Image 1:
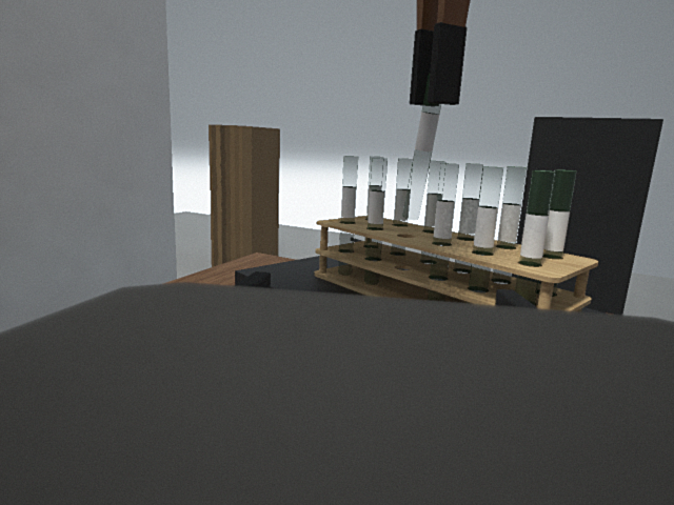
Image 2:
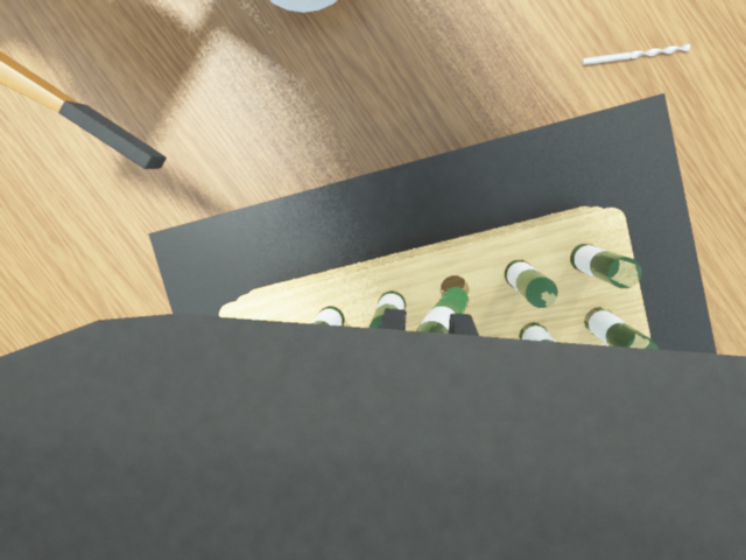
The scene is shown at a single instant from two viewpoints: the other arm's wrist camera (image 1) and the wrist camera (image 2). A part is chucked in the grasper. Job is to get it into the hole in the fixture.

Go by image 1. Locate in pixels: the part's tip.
(410, 217)

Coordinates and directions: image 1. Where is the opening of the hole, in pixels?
(406, 235)

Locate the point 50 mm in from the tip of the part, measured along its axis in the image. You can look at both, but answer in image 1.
(427, 130)

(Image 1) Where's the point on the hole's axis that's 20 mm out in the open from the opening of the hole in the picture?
(409, 201)

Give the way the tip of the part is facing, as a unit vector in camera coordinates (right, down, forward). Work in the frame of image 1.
[-0.12, 0.92, 0.36]

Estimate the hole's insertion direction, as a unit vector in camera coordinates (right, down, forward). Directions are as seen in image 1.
[-0.05, 0.97, 0.24]

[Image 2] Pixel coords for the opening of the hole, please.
(454, 289)

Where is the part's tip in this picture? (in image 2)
(455, 299)

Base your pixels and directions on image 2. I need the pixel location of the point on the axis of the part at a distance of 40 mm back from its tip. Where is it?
(441, 323)

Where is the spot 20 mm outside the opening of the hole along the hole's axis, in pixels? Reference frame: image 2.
(457, 298)

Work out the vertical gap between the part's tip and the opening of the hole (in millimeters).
10.7 mm

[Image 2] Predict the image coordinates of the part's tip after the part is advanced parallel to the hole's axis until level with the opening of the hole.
(454, 294)

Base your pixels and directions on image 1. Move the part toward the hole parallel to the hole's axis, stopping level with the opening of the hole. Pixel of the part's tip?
(408, 235)

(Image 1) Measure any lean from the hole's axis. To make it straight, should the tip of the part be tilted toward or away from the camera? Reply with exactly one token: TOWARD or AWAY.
TOWARD

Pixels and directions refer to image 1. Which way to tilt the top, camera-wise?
Away from the camera.

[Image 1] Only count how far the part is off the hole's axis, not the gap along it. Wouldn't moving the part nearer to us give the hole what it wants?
Yes

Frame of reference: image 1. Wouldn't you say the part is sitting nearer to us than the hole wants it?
No

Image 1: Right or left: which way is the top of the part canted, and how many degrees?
Right, 6 degrees

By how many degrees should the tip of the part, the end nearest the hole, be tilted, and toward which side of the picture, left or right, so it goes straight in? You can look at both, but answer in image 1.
6° to the right
